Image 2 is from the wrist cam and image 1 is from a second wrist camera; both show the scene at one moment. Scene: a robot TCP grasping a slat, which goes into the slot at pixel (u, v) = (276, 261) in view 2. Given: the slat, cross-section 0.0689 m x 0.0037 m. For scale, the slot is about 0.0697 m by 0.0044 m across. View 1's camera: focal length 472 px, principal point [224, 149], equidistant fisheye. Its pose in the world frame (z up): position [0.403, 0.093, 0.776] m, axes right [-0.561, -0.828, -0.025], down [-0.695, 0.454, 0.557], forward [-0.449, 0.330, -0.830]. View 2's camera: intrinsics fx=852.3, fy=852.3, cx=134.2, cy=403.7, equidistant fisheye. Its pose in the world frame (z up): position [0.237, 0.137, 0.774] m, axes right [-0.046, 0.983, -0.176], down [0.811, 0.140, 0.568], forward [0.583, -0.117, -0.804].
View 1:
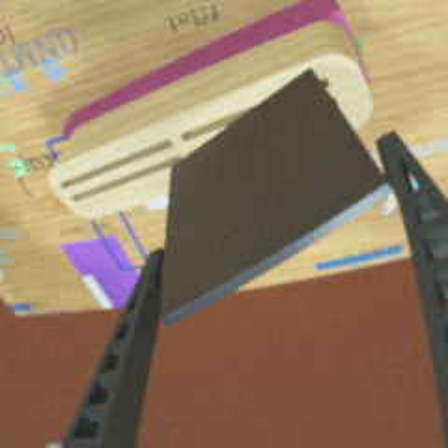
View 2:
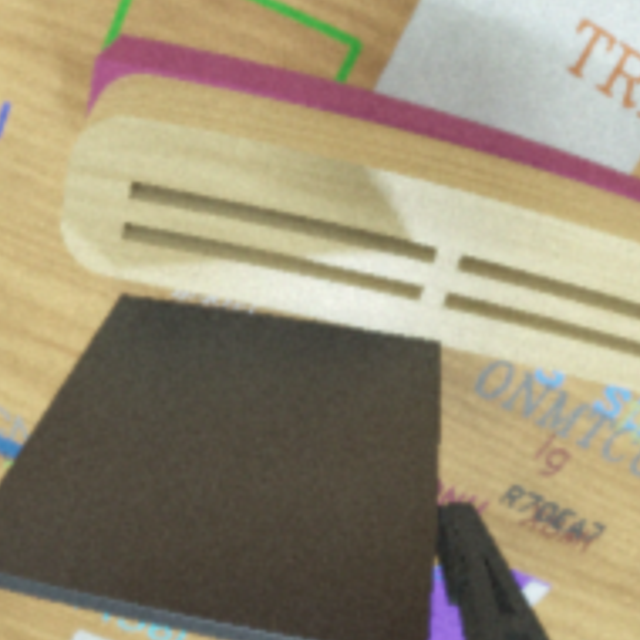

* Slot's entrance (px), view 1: [251, 111]
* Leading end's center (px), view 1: [240, 121]
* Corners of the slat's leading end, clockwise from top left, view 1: [170, 166], [310, 66], [315, 73], [176, 172]
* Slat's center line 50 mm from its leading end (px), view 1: [255, 192]
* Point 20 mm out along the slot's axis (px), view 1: [249, 138]
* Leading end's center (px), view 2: [277, 322]
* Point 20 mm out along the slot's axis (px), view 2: [281, 305]
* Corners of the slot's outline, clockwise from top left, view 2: [124, 221], [425, 285], [419, 302], [121, 239]
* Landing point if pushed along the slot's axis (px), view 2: [274, 286]
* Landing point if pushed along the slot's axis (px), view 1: [243, 100]

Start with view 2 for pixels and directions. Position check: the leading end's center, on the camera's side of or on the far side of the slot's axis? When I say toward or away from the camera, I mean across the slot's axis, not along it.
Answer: Far side

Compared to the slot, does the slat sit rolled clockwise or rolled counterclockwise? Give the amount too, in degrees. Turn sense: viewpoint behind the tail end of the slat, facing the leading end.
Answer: Counterclockwise, 10°

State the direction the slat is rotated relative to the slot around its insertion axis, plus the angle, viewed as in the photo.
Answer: counterclockwise, 10°

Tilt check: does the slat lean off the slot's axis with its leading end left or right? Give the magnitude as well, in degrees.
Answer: Right, 12°

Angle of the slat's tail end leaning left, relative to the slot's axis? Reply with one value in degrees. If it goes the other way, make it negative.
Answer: 12
